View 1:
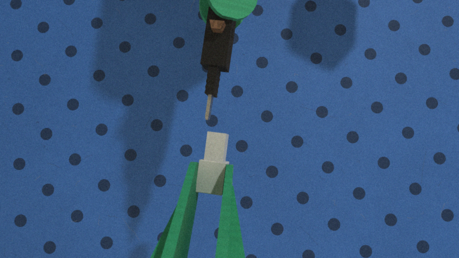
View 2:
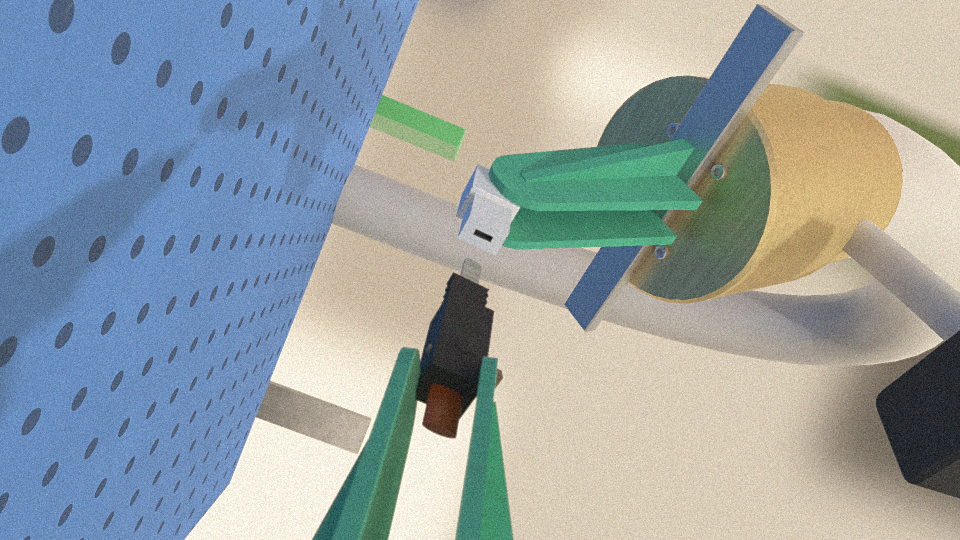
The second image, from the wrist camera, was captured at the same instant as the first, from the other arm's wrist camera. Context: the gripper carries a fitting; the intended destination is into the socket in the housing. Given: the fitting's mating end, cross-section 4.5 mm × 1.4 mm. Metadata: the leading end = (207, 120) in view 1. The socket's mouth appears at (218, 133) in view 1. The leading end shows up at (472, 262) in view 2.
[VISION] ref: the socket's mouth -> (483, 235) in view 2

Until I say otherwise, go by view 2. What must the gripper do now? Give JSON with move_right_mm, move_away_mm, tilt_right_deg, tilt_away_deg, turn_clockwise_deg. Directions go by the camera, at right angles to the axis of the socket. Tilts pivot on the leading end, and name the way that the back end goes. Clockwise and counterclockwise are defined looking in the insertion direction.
{"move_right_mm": 1.3, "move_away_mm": -5.1, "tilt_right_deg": 0, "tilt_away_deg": 1, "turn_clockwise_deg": -2}
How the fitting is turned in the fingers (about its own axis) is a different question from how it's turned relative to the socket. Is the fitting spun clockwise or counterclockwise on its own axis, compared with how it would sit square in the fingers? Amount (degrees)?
23 degrees clockwise
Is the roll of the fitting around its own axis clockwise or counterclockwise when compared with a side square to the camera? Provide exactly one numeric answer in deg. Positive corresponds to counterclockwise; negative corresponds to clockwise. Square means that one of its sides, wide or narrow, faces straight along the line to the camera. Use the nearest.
-17
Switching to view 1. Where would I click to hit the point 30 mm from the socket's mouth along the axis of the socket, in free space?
(227, 61)
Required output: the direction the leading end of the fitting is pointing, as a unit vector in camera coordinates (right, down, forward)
[-0.14, 0.99, -0.05]
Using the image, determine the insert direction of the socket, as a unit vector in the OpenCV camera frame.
[-0.12, 0.99, -0.04]
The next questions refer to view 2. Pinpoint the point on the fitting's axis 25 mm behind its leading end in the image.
(460, 325)
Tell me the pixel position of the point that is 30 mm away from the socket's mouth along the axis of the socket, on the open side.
(468, 311)
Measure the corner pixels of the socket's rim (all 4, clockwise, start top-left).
(476, 229), (493, 237), (490, 242), (473, 234)
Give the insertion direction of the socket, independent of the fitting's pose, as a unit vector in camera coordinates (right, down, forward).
[0.10, -0.57, 0.81]
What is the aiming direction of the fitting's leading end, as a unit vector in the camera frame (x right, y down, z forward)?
[0.10, -0.56, 0.82]
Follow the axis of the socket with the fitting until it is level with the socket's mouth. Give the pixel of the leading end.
(474, 251)
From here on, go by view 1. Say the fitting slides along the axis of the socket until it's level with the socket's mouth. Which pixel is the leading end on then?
(205, 131)
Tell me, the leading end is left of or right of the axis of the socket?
Left
